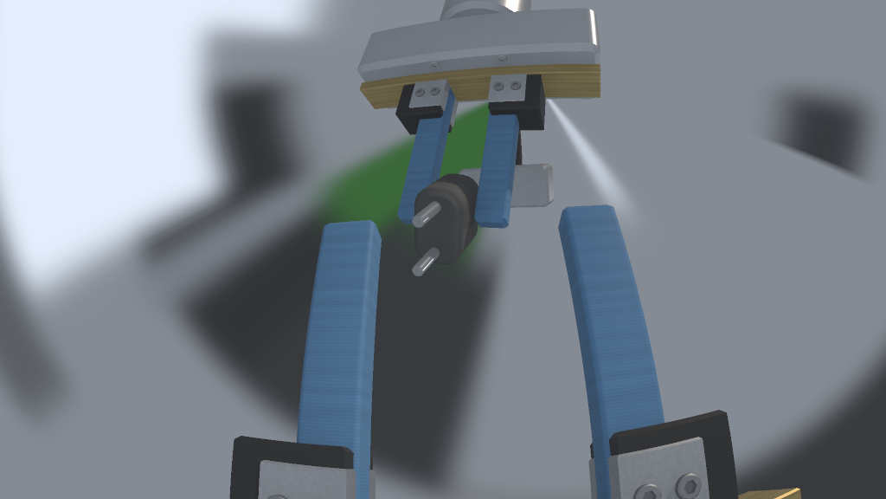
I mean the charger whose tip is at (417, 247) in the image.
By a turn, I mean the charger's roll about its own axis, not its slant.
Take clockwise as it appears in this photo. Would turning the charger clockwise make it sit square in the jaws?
No
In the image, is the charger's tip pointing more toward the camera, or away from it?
Toward
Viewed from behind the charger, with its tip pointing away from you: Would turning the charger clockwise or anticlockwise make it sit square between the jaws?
Clockwise
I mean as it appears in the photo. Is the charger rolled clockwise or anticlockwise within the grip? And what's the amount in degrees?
8 deg clockwise
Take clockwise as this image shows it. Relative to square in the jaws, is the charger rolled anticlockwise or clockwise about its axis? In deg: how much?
8 deg clockwise
